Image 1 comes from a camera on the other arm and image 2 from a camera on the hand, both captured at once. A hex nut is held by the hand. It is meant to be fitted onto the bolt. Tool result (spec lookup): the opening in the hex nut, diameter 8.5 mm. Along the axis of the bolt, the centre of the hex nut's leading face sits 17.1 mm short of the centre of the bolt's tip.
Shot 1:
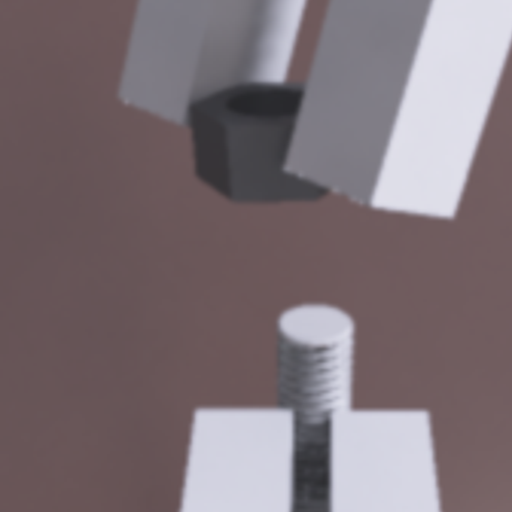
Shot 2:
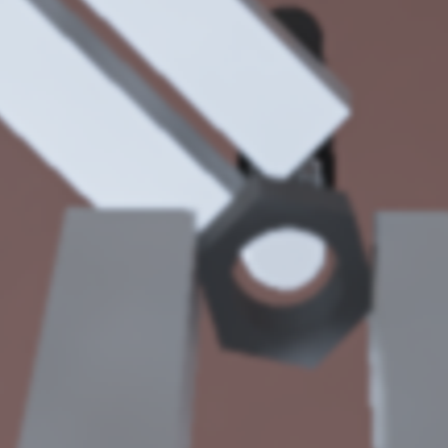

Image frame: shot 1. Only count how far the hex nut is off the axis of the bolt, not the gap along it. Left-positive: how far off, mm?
3.6 mm
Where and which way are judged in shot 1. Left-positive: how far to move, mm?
-3.6 mm
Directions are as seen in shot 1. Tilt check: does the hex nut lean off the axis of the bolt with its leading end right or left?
Right
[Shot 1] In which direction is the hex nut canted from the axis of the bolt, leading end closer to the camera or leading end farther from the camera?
Closer
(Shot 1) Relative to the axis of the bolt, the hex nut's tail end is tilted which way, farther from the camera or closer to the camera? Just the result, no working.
Farther
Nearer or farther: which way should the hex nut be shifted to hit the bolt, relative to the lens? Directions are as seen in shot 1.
Farther
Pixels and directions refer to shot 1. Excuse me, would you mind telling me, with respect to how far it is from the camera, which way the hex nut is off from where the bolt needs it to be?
Too near the camera
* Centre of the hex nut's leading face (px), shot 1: (277, 177)
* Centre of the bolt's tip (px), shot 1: (314, 322)
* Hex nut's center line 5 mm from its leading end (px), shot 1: (274, 122)
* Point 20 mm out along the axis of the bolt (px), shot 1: (316, 133)
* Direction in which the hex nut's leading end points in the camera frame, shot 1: [0.03, 0.84, 0.54]
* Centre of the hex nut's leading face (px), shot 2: (282, 255)
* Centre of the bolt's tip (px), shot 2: (284, 249)
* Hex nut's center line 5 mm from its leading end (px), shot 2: (286, 275)
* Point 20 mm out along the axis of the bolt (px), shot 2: (283, 326)
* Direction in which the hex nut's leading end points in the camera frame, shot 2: [-0.06, -0.30, 0.95]
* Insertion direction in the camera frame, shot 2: [0.00, -0.30, 0.95]
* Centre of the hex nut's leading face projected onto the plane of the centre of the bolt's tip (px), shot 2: (283, 197)
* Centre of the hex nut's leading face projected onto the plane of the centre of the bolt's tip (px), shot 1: (279, 340)
